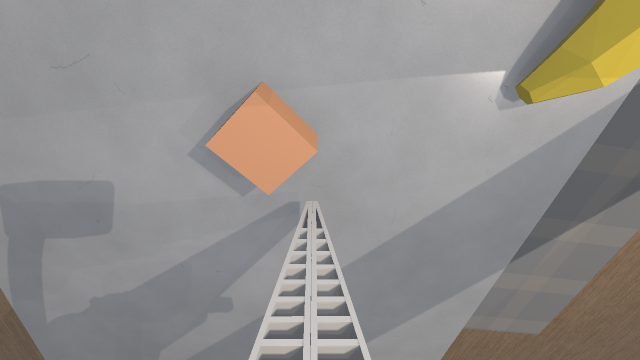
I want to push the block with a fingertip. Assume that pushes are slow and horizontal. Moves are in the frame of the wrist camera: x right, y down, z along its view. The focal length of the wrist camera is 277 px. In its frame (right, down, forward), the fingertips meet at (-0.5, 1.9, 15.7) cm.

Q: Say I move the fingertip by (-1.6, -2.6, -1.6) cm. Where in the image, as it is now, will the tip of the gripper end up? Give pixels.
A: (279, 164)

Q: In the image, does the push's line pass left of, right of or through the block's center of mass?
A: Through it

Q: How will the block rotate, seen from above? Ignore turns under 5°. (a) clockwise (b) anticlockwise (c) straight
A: c

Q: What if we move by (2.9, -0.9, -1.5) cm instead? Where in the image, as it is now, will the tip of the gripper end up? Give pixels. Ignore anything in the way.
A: (367, 198)

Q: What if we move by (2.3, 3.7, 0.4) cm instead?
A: (352, 275)

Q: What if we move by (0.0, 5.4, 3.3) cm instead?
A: (313, 286)

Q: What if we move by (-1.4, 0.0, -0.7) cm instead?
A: (285, 214)
